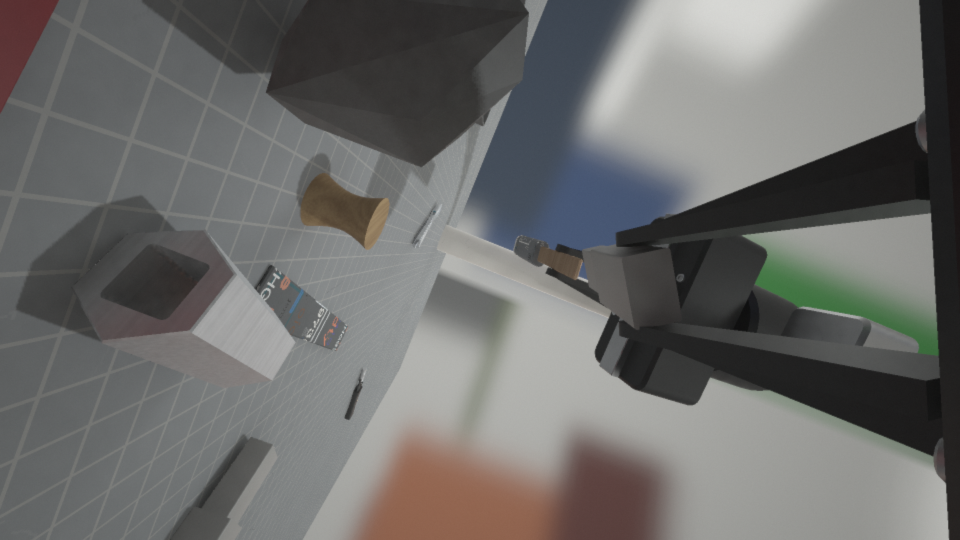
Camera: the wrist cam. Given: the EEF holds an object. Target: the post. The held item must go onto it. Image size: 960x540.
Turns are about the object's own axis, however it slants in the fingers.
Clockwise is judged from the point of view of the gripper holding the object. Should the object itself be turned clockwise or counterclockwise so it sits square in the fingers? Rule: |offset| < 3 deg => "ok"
clockwise
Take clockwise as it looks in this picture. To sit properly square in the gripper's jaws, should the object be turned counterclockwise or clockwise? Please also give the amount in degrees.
11 deg clockwise
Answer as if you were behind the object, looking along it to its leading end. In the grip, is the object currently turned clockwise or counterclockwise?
counterclockwise
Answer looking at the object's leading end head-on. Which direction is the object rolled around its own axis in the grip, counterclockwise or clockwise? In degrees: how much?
11 deg clockwise
